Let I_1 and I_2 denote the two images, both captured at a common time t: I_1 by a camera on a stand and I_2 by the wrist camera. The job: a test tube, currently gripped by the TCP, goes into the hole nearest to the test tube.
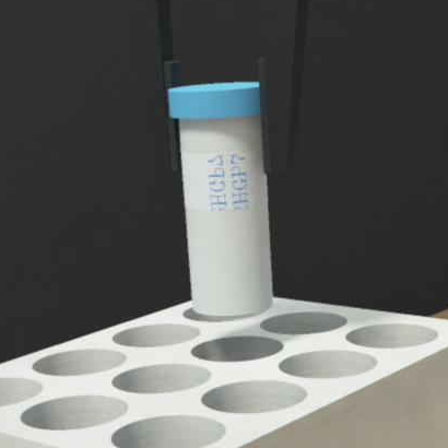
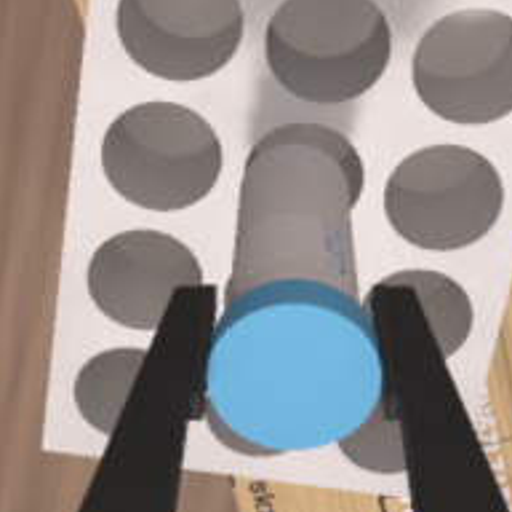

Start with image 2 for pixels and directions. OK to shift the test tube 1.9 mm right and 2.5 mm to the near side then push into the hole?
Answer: Not yet. That move goes the wrong way. Shift the test tube 1.9 mm right and 2.5 mm to the far side. Then slide it straight in.
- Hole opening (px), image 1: (237, 348)
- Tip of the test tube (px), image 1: (233, 309)
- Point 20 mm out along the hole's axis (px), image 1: (232, 275)
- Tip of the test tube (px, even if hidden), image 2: (294, 190)
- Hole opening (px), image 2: (303, 178)
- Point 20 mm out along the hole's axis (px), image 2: (304, 227)
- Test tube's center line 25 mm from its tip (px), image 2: (294, 258)
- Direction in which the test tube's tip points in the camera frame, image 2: [0.00, -0.33, 0.94]
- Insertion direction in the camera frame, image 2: [0.00, -0.33, 0.94]
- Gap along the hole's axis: 10.1 mm
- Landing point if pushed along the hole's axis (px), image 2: (294, 167)
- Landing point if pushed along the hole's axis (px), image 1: (235, 345)
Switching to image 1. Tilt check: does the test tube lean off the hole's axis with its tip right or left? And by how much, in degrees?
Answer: 0°
